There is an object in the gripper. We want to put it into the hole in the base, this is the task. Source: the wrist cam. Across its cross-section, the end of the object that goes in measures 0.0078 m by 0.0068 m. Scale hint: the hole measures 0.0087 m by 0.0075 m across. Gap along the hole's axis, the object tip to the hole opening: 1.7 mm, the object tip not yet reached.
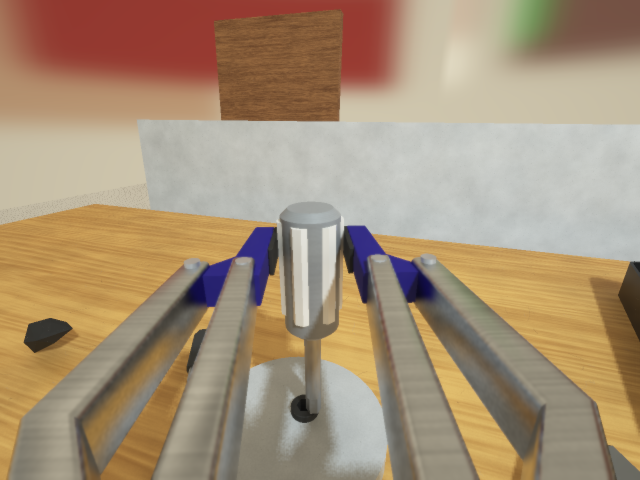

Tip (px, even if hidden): (313, 408)
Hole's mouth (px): (304, 405)
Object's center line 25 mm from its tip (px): (312, 370)
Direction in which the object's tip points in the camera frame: [0.01, 0.94, 0.34]
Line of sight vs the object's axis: 41 degrees
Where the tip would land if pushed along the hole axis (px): (313, 411)
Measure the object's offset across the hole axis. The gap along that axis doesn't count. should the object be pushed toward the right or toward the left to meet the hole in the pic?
toward the left
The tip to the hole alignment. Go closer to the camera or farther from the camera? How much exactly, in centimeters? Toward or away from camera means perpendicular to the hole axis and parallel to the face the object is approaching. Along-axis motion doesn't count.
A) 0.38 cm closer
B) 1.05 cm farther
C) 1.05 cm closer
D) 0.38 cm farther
D
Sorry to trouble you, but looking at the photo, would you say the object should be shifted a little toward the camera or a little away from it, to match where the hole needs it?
away
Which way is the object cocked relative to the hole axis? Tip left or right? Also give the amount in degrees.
2 degrees right
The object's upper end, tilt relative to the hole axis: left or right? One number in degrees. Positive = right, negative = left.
-2
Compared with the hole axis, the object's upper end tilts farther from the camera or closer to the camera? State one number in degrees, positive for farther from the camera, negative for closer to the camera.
-2
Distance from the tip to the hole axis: 0.60 cm
